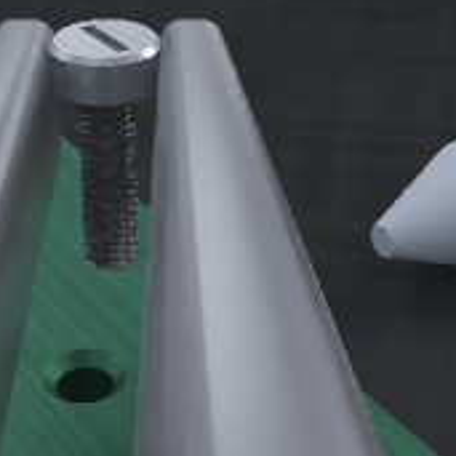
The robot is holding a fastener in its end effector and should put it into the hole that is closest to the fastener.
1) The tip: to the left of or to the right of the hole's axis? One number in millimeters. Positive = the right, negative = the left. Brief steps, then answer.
Tip at [111, 257], hole at [84, 375]
Gap along the axis ≈ 10.1 mm
Pushed straight in, it lands at [114, 350]
Its miss has a component of 30.6 px to the right
Scale that way ≈ 11.05 px/mm
Offset = 30.6 / 11.05 = 2.8 mm
So: +2.8
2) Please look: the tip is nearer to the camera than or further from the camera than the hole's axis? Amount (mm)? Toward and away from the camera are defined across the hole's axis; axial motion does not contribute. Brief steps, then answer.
Tip at [111, 257], hole at [84, 375]
Gap along the axis ≈ 10.1 mm
Pushed straight in, it lands at [114, 350]
Its miss has a component of 23.3 px further from the camera
Scale that way ≈ 6.95 px/mm
Offset = 23.3 / 6.95 = 3.4 mm
So: further, 3.4 mm
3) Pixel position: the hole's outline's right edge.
[114, 373]
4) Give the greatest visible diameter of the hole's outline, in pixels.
59 px
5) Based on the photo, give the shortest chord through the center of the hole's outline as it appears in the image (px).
37 px
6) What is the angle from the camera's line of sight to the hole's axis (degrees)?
51 deg
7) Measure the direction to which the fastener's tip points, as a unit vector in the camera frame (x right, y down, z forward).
[0.00, 0.92, 0.39]
